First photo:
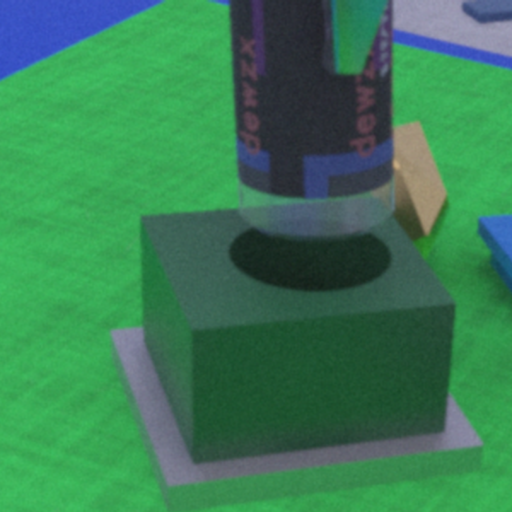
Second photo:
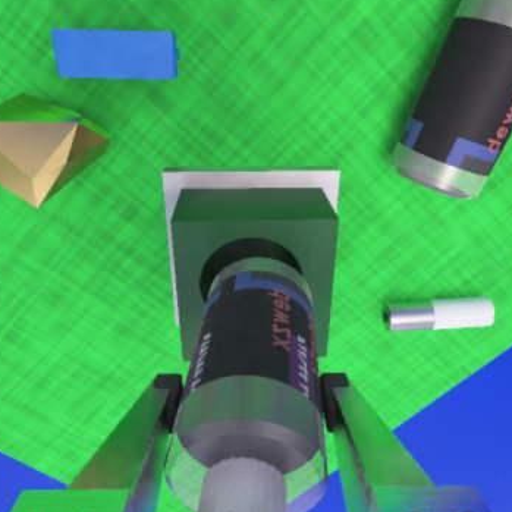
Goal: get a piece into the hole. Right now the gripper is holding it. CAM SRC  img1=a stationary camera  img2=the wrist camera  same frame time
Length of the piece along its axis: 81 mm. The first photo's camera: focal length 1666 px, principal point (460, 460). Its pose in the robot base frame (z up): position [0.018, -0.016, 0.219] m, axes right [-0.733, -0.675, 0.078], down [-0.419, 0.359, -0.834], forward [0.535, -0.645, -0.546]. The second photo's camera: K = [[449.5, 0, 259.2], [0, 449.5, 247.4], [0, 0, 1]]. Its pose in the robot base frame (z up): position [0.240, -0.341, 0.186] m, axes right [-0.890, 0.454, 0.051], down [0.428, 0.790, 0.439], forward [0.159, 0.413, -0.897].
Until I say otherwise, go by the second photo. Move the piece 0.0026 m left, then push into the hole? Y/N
No. Tilt the piece's rear end 6 degrees right, pivoting on its leading end. Then make that move, and slide it straight in.

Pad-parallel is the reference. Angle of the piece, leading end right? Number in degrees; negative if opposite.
4
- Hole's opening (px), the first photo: (310, 253)
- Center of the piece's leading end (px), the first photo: (317, 216)
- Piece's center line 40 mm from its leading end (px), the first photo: (312, 43)
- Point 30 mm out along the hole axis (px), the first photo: (314, 134)
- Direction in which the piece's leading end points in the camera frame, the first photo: [-0.01, 0.88, 0.48]
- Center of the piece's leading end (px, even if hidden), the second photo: (260, 299)
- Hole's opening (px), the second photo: (251, 284)
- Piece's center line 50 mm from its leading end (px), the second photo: (250, 412)
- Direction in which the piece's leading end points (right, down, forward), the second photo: [0.05, -0.47, 0.88]
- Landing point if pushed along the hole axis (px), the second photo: (258, 283)
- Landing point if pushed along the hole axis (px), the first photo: (315, 258)

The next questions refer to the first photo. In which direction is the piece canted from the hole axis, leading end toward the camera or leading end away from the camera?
Toward
